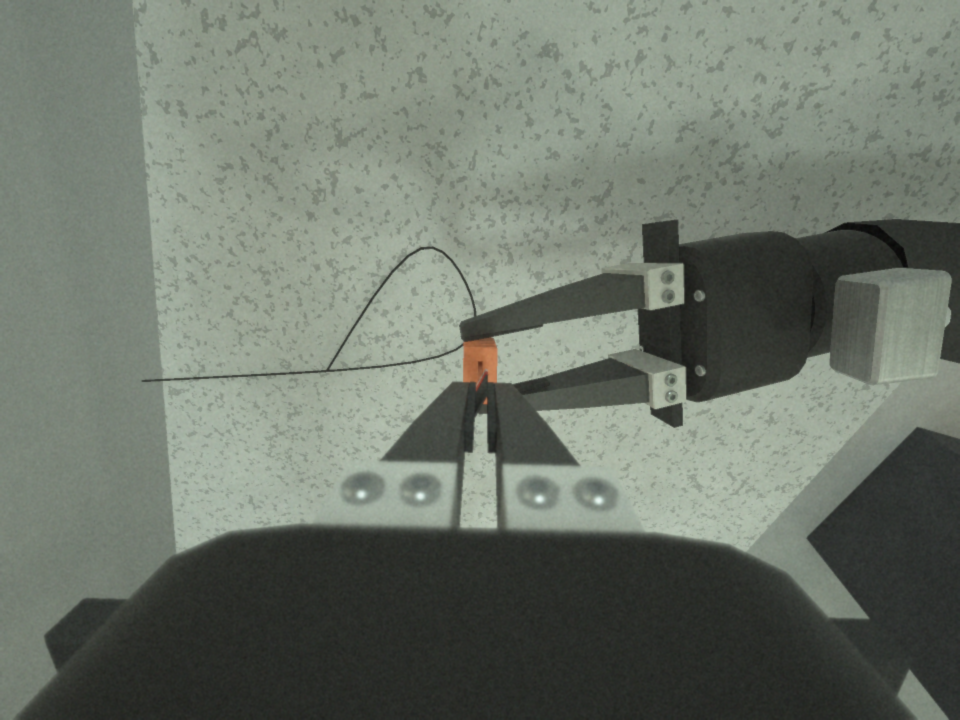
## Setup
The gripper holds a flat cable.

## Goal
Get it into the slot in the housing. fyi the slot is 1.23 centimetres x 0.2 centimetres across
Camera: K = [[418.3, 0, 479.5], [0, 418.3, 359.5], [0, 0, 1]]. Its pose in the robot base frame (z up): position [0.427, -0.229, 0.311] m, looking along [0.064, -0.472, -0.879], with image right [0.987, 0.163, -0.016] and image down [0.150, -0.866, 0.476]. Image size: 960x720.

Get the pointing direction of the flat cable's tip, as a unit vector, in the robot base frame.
[0.04, -0.30, -0.95]
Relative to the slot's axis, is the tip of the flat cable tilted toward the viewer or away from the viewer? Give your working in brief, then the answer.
Tip at [480, 381]
30 mm back along its center line: [479, 402]
If it were straight, that would be at [482, 405]
The difference has a component of 3.9 px toward the viewer
At about 2.79 px/mm, that's 3.9 / 2.79 = 1.4 mm
Its rear end leans asin(1.4 / 30) = 3° that way, so its tip points away from the viewer
Answer: away
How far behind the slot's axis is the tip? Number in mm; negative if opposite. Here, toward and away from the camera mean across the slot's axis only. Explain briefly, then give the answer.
Tip at [480, 381], slot at [480, 376]
Gap along the axis ≈ 1.7 mm
Pushed straight in, it lands at [480, 379]
Its miss has a component of 3.8 px away from the viewer
Scale that way ≈ 2.33 px/mm
Offset = 3.8 / 2.33 = 1.6 mm
Answer: +1.6
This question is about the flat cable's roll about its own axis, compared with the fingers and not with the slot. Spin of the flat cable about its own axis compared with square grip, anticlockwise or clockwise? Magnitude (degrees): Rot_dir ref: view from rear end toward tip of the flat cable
27 degrees clockwise
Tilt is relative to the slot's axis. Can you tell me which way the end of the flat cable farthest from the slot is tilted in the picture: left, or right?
Left
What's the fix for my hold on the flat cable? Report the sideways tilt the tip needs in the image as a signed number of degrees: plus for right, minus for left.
-2°
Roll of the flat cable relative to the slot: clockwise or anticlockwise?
clockwise
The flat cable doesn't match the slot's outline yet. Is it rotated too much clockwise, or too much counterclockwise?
It's rotated too much clockwise.
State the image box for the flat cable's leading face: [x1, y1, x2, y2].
[472, 368, 488, 393]
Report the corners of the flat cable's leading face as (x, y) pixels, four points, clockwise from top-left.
[485, 368], [488, 369], [474, 393], [472, 392]
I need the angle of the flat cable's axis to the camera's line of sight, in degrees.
14
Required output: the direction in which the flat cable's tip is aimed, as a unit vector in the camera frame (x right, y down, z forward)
[0.01, -0.19, 0.98]
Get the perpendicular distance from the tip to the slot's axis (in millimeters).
1.7
